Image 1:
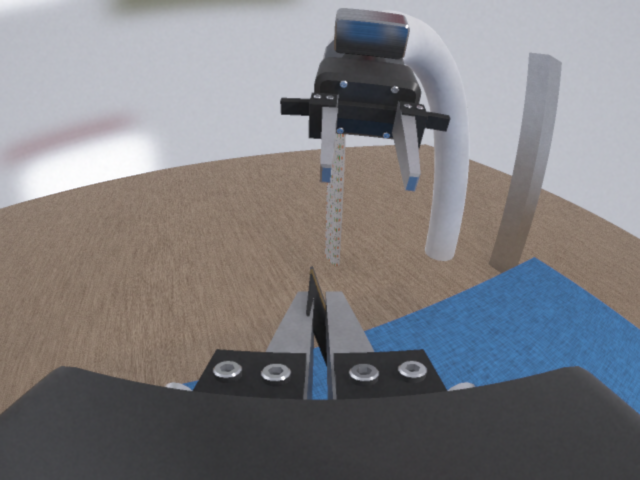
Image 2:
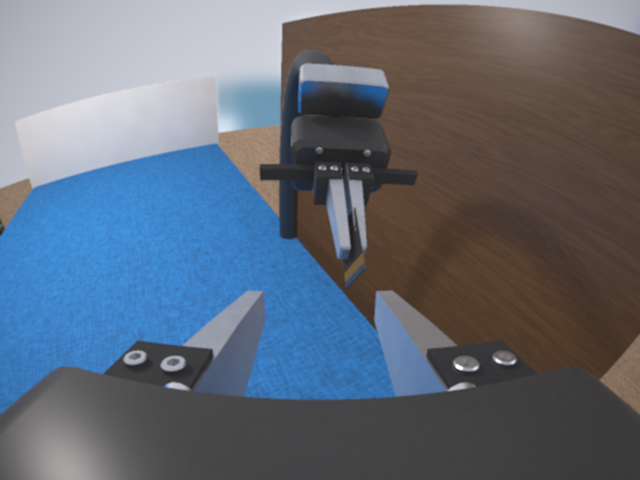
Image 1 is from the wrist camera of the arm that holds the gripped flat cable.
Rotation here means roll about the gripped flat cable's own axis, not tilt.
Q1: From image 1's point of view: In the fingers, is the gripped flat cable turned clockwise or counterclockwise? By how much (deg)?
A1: Counterclockwise, 18 degrees
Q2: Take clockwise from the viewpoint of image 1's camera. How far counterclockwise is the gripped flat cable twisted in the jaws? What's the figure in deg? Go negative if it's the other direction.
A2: 18
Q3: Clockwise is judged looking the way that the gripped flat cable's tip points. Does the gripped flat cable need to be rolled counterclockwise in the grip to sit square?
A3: No
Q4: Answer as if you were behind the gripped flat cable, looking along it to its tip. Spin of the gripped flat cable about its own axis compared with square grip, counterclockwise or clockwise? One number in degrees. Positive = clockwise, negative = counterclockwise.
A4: -18
